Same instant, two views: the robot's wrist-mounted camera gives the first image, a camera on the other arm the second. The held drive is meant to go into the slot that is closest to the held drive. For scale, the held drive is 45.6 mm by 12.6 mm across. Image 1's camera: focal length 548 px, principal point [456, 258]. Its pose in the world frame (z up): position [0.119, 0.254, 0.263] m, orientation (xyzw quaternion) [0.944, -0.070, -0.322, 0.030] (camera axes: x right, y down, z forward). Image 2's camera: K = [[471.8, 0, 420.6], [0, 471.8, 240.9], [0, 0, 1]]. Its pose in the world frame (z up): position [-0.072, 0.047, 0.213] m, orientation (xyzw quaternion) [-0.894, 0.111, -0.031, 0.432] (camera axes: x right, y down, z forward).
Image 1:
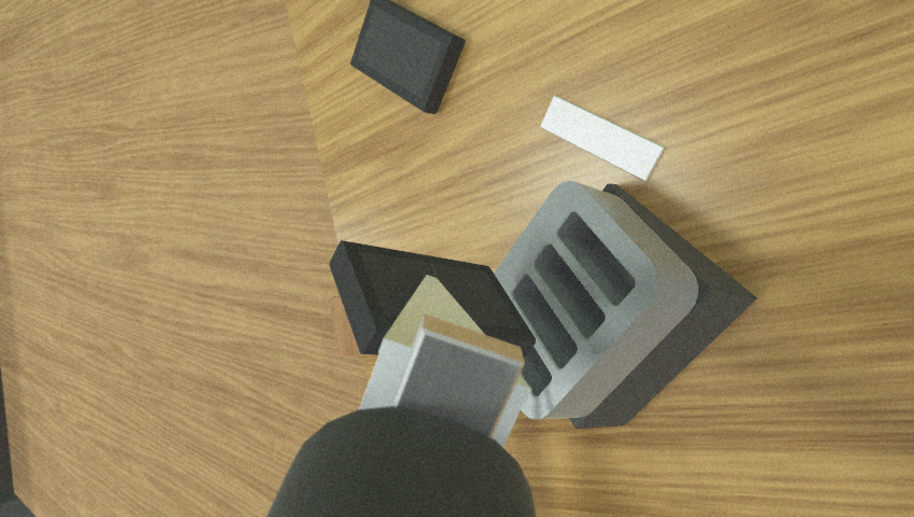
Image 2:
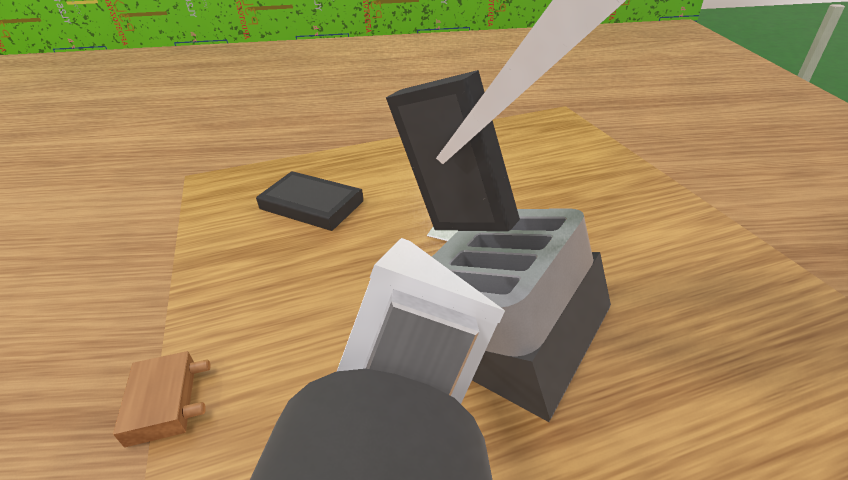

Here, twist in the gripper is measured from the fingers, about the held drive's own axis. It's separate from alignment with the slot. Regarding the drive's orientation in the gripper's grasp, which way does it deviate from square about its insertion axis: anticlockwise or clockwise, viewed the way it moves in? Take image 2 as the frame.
Clockwise

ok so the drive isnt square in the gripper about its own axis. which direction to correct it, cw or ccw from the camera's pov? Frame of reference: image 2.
ccw

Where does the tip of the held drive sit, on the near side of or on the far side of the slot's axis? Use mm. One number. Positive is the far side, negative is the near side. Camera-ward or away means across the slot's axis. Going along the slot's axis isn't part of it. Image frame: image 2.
2

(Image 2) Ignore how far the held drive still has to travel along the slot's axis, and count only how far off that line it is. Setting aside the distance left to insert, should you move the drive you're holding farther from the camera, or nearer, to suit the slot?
Nearer

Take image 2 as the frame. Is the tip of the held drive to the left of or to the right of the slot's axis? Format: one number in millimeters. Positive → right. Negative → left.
-2

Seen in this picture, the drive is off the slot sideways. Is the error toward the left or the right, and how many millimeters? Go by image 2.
Toward the left, 2 mm

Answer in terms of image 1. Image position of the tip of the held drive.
[503, 310]

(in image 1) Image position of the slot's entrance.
[541, 318]

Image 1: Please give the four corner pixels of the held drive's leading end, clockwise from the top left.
[488, 264], [537, 341], [520, 362], [474, 284]

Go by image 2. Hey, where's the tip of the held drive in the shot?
[475, 224]

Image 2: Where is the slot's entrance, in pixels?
[491, 259]

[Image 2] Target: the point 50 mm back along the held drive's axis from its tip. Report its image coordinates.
[444, 129]

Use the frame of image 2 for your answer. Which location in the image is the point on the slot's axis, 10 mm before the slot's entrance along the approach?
[485, 243]

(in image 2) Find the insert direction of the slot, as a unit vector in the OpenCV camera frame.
[0.33, 0.85, 0.42]

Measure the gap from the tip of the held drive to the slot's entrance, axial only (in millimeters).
21 mm

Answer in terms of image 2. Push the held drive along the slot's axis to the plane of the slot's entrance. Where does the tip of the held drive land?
[486, 259]

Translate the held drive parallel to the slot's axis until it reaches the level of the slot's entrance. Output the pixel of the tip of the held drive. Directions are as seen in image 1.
[538, 314]
